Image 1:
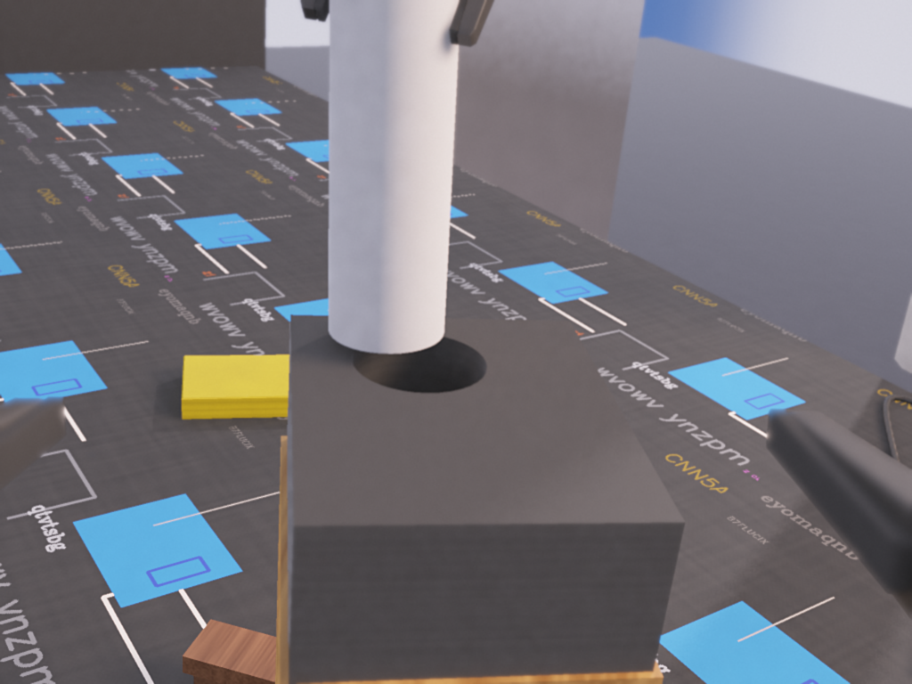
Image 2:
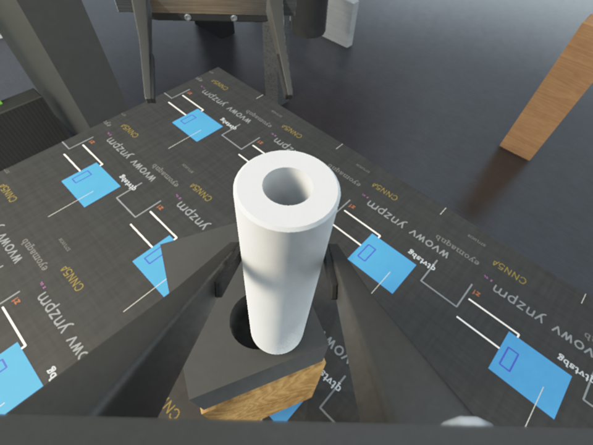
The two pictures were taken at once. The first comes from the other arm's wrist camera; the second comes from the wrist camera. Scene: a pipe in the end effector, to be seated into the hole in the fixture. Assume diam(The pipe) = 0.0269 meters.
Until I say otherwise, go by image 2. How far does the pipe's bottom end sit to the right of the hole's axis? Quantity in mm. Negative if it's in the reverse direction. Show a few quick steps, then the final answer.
Tip at (277, 326), hole at (259, 318)
Gap along the axis ≈ 4.0 mm
Pushed straight in, it lands at (277, 329)
Its miss has a component of 17.1 px right
Scale that way ≈ 1.93 px/mm
Offset = 17.1 / 1.93 = 8.9 mm
Answer: 8.9

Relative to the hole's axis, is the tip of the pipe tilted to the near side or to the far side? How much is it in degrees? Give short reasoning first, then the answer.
If it were straight, the pipe would be seen about 18° from end-on
It's seen about 18° from end-on
Its tail end leans 18 - 18 = 0°
Answer: 0 degrees

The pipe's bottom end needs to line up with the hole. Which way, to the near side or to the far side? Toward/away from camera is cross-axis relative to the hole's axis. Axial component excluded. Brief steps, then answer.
Image 2: tip at (277, 326), hole at (259, 318)
Image 1: tip at (386, 329), hole at (419, 361)
Let g be the gap along the axis, d the offset away from image 2's camera, and s the offset to the right in image 2
s ≈ 8.9 mm
In image 2 it looks -5.7 mm out along the axis: 0.34 g + 0.94 d - 0.07 s = -5.7
In image 1 it looks 6.9 mm out along the axis: 0.9 g - 0.44 d + 0.03 s = 6.9
Solving: g = 4.0 mm, d = -6.9 mm
Answer: Far side

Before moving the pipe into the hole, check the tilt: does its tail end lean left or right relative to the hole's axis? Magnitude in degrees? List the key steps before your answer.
Tip at (277, 326)
50 mm back along its center line: (280, 284)
If it were straight, that would be at (275, 284)
The difference has a component of 4.9 px right
At about 2.58 px/mm, that's 4.9 / 2.58 = 1.9 mm
Its tail end leans asin(1.9 / 50) = 2° that way, so its tip points left
Answer: Right, 2 degrees
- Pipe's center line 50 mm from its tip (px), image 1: (392, 116)
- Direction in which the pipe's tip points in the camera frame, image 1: [-0.05, 0.91, 0.41]
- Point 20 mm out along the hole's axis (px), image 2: (256, 304)
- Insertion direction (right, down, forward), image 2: [-0.03, 0.58, 0.81]
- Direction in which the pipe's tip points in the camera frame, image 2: [-0.07, 0.58, 0.81]
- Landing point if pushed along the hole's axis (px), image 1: (385, 344)
